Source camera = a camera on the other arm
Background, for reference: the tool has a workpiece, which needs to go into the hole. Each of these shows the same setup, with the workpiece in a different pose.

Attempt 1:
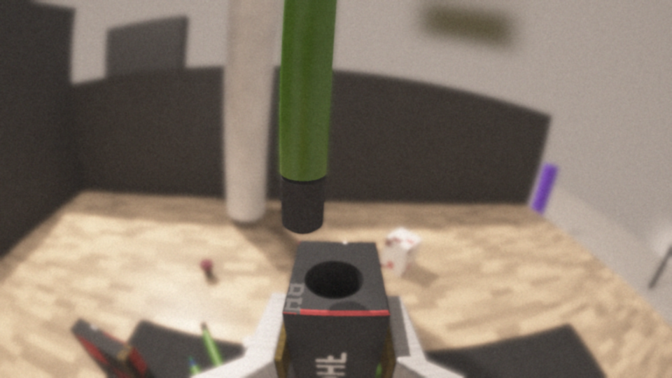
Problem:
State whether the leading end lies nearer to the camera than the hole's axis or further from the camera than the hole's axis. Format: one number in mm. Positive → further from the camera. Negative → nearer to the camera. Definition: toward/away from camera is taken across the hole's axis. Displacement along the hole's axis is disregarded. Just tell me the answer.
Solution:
-0.2

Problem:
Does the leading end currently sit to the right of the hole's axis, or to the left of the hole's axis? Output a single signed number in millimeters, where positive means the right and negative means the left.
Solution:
-7.6

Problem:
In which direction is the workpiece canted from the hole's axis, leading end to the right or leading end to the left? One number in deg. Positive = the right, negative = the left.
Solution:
-3
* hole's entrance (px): (334, 278)
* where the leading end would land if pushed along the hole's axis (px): (305, 279)
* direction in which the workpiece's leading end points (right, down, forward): [-0.07, 0.89, 0.45]
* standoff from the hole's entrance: 17.1 mm

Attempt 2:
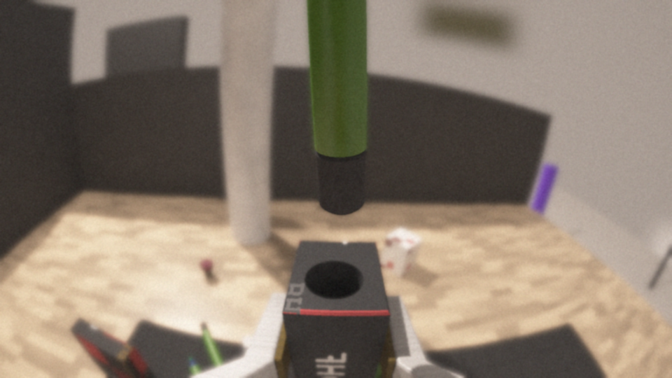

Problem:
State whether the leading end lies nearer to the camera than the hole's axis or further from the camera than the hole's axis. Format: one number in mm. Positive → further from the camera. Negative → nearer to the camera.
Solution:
-3.0

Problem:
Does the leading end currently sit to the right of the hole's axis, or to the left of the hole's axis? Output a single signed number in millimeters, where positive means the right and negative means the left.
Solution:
1.5

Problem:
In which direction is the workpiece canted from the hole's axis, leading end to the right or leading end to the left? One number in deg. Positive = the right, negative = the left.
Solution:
2
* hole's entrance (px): (334, 278)
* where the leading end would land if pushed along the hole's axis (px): (339, 286)
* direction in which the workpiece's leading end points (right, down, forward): [0.03, 0.84, 0.54]
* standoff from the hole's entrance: 23.7 mm

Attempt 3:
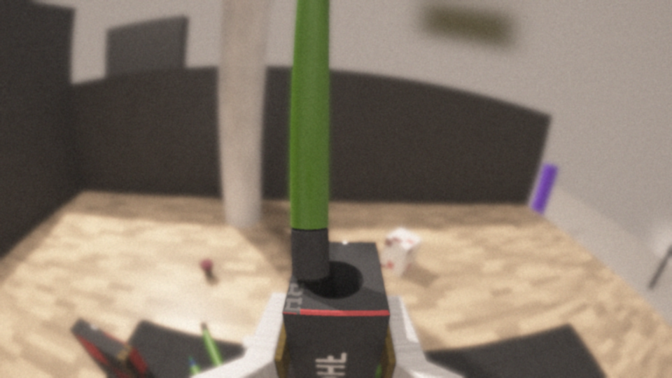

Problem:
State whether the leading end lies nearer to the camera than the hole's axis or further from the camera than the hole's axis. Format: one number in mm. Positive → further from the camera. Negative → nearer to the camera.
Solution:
-0.6

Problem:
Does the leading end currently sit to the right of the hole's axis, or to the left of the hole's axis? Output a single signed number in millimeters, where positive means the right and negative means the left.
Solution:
-6.2
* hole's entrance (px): (334, 278)
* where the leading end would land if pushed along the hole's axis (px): (310, 280)
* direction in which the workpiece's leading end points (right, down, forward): [0.00, 1.00, 0.04]
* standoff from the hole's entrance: 1.5 mm

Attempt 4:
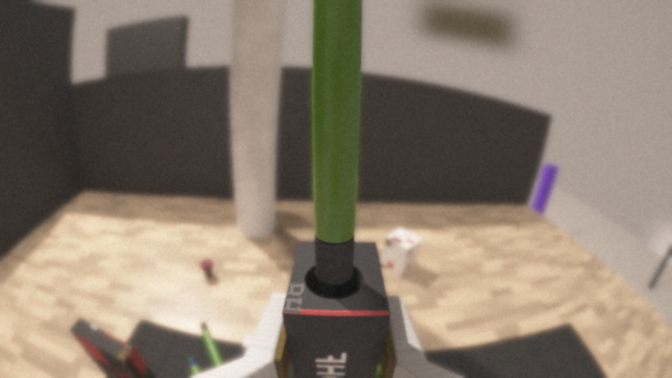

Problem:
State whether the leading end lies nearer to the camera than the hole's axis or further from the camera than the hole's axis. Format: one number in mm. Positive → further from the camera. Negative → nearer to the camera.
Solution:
0.0

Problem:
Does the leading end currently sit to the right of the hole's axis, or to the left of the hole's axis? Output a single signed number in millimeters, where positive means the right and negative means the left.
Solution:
0.0

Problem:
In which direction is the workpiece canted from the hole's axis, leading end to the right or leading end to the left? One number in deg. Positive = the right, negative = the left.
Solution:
0
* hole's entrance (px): (334, 278)
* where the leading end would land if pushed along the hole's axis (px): (334, 278)
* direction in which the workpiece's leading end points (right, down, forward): [-0.01, 0.92, 0.38]
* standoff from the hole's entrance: 1.3 mm

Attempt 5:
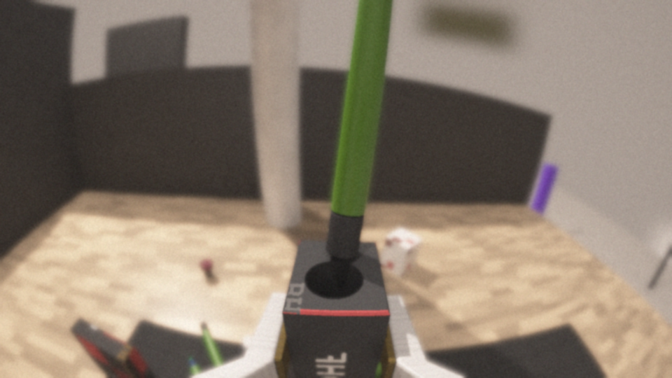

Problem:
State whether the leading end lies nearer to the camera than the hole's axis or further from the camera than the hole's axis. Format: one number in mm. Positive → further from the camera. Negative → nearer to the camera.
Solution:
10.4

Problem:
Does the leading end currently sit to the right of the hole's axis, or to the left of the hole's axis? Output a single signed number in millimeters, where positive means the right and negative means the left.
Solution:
1.9

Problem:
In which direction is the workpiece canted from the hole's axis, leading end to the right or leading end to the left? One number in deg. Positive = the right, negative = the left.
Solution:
-6
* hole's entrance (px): (334, 278)
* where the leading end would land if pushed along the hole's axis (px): (341, 255)
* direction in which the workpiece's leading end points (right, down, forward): [-0.13, 0.97, 0.22]
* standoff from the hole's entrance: 0.9 mm

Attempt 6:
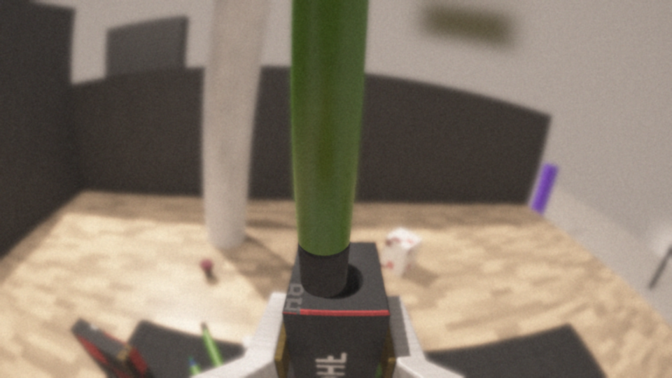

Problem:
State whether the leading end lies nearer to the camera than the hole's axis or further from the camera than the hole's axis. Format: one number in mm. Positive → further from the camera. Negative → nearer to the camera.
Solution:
-11.1

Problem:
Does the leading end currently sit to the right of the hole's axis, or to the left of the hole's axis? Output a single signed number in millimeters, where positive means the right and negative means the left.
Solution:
-2.6

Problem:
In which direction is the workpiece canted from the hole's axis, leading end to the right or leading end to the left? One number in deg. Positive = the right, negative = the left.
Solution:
-1
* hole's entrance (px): (334, 278)
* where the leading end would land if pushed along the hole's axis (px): (323, 308)
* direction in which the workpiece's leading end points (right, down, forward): [-0.04, 0.84, 0.54]
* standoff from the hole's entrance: 8.7 mm

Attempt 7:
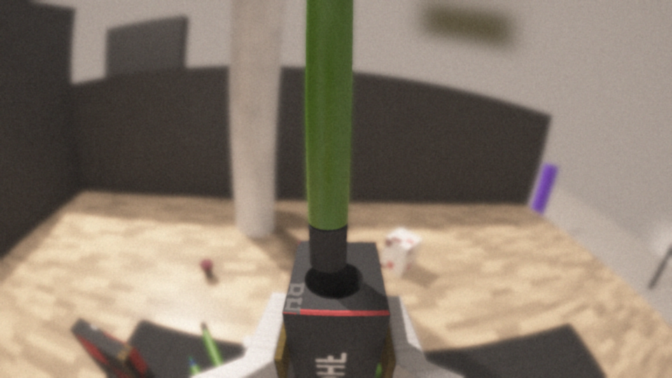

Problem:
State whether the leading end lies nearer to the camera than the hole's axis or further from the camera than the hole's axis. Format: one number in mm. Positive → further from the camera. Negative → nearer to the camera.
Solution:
2.1

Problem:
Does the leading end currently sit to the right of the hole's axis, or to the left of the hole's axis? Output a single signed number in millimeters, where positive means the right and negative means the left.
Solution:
-1.6

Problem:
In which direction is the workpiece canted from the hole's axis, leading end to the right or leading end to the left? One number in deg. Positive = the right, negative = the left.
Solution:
0
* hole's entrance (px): (334, 278)
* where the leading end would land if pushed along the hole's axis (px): (328, 273)
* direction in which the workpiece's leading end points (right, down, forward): [-0.01, 0.92, 0.38]
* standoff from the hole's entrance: 3.4 mm

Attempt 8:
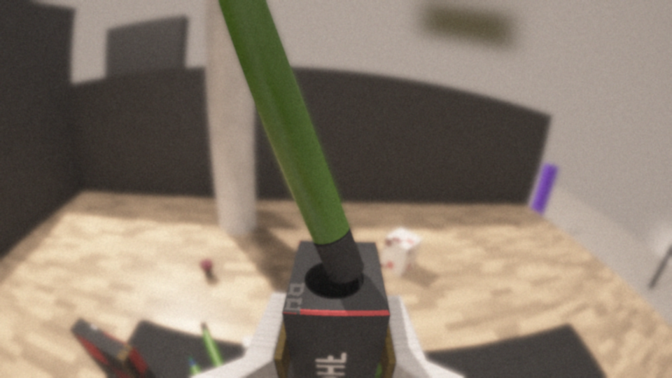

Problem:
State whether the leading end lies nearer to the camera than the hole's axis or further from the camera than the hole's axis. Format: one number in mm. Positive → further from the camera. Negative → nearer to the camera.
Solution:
0.7

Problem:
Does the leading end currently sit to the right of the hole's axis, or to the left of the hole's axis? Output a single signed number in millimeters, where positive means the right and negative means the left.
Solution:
3.5

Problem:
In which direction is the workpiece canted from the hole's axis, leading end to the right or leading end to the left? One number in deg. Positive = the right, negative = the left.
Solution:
20
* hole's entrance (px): (334, 278)
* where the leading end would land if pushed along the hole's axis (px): (347, 277)
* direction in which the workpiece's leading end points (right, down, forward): [0.32, 0.88, 0.35]
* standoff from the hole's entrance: 1.5 mm
